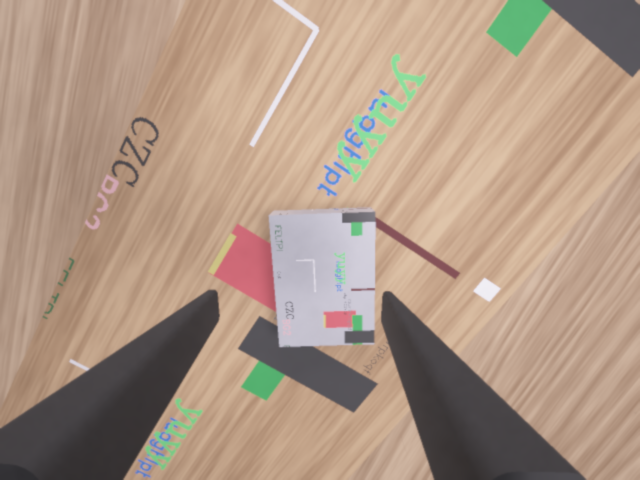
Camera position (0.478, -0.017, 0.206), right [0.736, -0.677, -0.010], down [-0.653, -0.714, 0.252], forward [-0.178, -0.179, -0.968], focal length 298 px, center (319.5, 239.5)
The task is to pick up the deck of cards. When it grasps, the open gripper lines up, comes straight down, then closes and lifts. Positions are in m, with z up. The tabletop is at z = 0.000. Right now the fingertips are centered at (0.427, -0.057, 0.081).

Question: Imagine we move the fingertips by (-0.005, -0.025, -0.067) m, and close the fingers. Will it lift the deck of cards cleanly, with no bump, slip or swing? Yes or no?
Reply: Yes

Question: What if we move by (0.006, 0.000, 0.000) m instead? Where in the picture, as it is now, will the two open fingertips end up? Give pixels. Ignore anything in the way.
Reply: (228, 296) and (391, 298)

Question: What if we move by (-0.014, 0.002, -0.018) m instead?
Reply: (209, 302) and (351, 303)
